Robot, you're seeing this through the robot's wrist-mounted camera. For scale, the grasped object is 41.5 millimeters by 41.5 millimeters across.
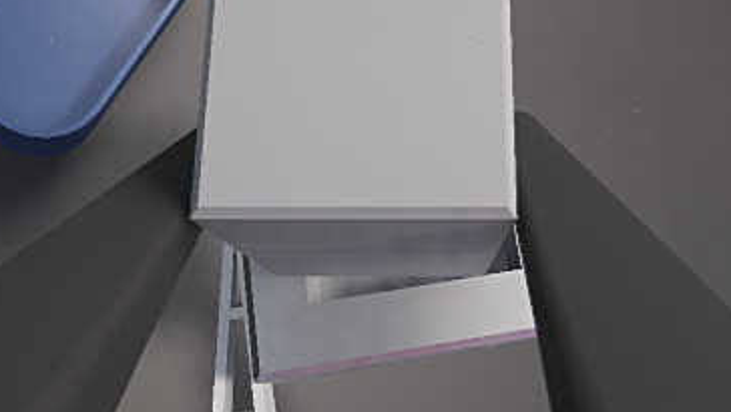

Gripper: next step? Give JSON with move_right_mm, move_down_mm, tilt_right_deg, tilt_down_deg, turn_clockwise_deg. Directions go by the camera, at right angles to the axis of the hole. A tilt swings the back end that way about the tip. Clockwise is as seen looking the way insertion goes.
{"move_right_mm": 3.4, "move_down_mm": -1.3, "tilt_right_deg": 0, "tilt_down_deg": 0, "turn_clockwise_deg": -9}
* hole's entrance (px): x=399, y=180
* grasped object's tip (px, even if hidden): x=381, y=175
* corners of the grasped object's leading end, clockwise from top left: x=293, y=86, x=473, y=86, x=477, y=271, x=283, y=271
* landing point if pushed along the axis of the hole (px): x=384, y=186
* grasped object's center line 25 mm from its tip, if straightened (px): x=375, y=146
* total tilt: 0°
